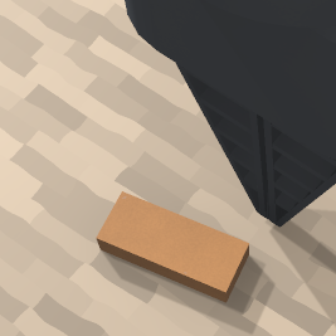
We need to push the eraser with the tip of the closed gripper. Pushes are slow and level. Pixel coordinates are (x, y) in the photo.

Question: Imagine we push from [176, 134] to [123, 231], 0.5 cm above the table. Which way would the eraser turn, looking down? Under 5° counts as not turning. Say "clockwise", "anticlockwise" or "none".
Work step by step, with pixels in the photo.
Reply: In the photo, it goes mostly down.
The center of mass is at [173, 246].
The push's line passes left of the center of mass.
Pushing down, left of the center of mass, turns it counterclockwise.
Answer: anticlockwise
